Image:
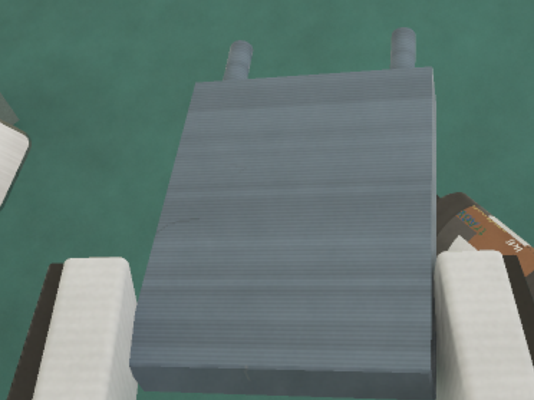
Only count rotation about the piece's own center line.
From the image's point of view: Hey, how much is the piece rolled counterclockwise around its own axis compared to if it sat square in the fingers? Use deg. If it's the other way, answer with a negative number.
11
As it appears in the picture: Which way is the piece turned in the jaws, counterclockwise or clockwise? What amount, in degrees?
11 deg counterclockwise
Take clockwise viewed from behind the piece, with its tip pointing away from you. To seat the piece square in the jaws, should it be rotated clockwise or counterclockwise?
clockwise
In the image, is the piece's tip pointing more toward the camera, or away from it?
away
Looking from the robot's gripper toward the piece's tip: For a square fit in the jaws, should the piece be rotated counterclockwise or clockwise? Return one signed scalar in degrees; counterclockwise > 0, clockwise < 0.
-11
